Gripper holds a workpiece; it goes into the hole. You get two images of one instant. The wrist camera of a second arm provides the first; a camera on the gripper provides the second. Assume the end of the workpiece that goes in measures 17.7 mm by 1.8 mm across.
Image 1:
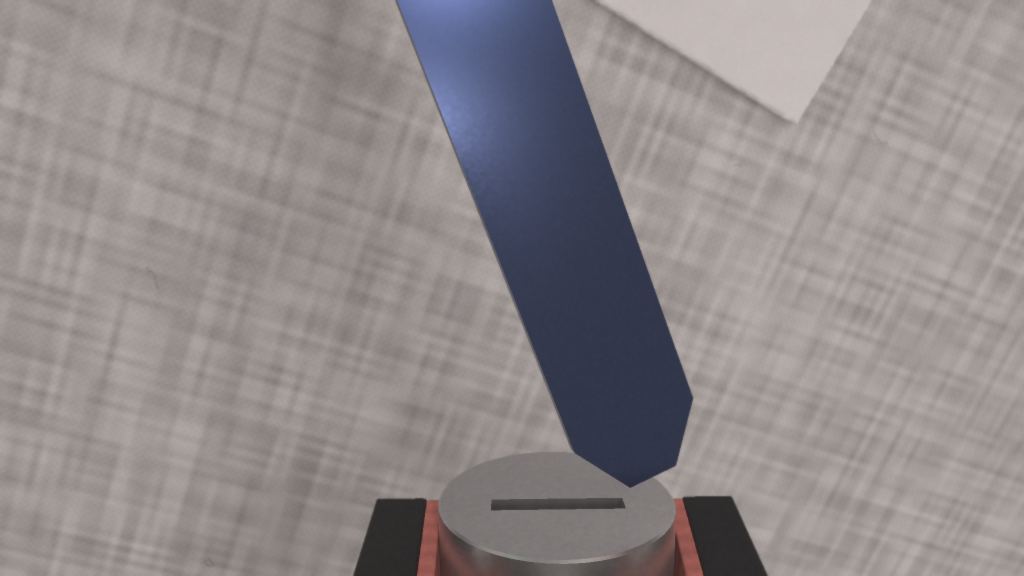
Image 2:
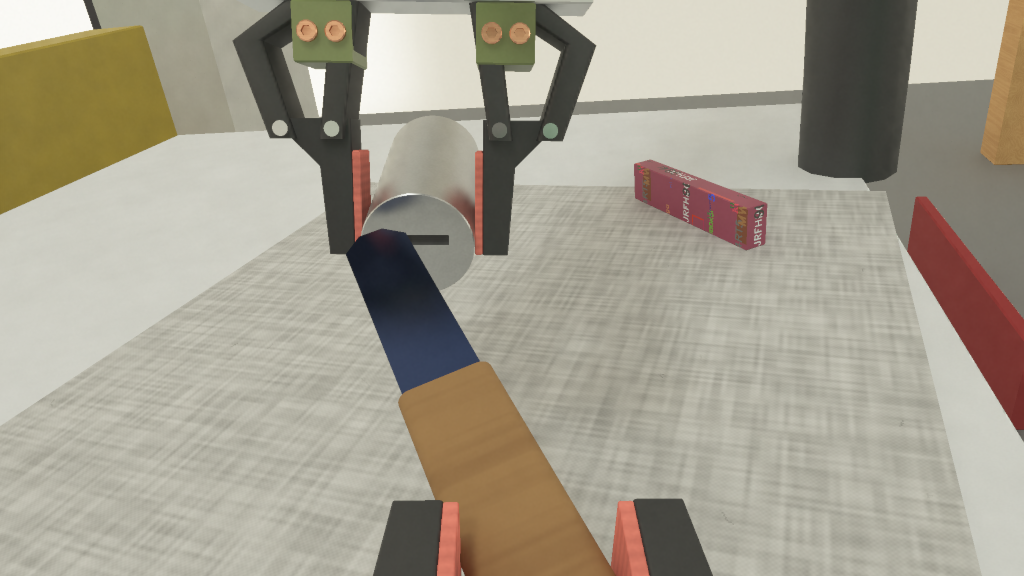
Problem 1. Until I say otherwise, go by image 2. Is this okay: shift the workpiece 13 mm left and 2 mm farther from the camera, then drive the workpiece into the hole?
No. That move goes the wrong way. Swing the workpiece's rear end 19 degrees left and 6 degrees farther from the camera, pivoting on its tip. Twist it 12 degrees clockwise, as seen from its rear end. Shift the workpiece 13 mm right and 2 mm farther from the camera. Then slide it straight in.
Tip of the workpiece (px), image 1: (651, 475)
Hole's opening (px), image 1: (557, 503)
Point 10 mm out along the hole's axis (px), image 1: (557, 438)
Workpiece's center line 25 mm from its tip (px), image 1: (588, 307)
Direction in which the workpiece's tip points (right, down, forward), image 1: [0.36, 0.92, 0.17]
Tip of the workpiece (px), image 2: (370, 233)
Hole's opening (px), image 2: (417, 239)
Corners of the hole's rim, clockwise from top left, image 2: (384, 234), (448, 234), (449, 244), (385, 244)
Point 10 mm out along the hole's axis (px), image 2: (413, 256)
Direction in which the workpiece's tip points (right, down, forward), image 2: [-0.37, -0.49, 0.79]
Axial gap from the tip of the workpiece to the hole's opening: 7 mm
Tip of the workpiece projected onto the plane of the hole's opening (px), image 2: (374, 223)
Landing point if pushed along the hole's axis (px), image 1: (650, 521)
